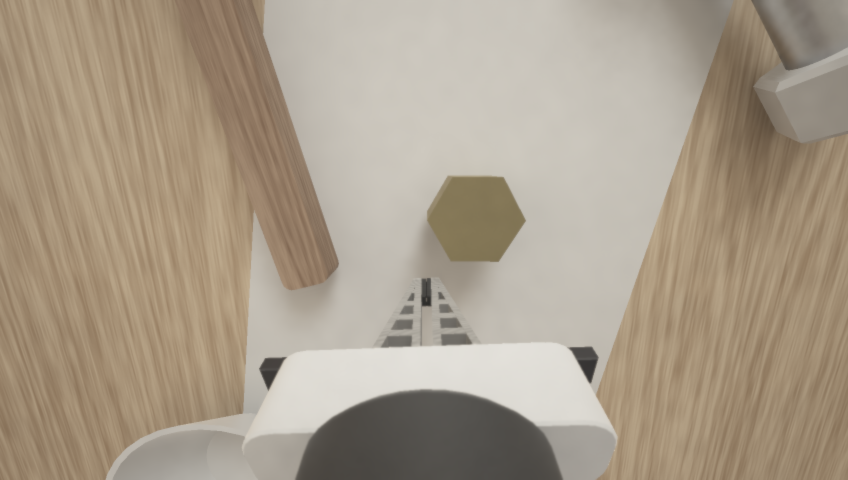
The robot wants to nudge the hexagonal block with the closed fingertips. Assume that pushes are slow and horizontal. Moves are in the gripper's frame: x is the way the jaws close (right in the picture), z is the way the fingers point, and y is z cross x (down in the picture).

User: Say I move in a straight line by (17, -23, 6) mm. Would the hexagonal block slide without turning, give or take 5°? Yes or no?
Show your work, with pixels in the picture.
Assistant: The push goes from (426, 283) to (456, 239).
In the picture, it goes mostly up.
The center of mass is at (471, 215).
The push's line passes through the center of mass.
Pushing up, through the center of mass, slides it with almost no turn.
Answer: Yes

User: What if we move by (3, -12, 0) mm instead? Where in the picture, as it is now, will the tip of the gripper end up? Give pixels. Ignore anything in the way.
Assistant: (431, 263)

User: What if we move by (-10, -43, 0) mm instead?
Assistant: (401, 209)
